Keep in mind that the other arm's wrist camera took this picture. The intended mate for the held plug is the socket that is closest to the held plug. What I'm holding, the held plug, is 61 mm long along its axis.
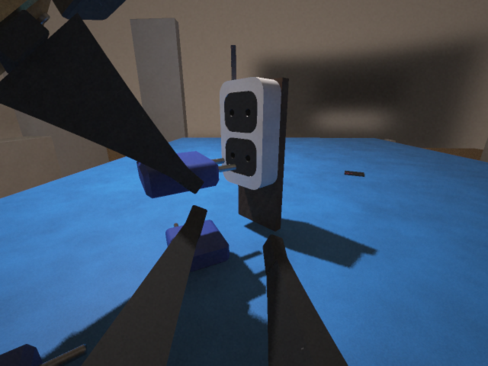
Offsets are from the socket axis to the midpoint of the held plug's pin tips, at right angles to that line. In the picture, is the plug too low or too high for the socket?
It's too low in the picture.

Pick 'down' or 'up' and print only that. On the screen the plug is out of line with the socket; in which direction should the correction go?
up

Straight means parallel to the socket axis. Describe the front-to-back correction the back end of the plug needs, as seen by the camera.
Leaning toward the camera

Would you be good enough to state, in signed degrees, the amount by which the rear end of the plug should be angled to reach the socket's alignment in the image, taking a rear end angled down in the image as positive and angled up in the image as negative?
+2.6°

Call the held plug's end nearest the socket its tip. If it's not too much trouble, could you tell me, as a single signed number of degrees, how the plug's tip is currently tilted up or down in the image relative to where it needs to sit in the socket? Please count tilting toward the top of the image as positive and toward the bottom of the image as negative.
-2.6°

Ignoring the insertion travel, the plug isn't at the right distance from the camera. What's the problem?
It's too close to the camera.

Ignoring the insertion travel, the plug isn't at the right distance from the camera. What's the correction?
Move it farther from the camera.

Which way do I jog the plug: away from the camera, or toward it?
away
